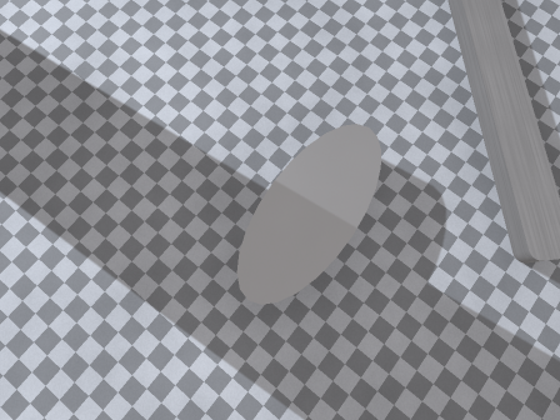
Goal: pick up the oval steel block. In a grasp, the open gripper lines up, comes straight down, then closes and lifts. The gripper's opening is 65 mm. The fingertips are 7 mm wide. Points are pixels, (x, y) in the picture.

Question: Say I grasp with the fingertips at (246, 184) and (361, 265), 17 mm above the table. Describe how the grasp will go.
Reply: It's held firmly, and lifts cleanly.
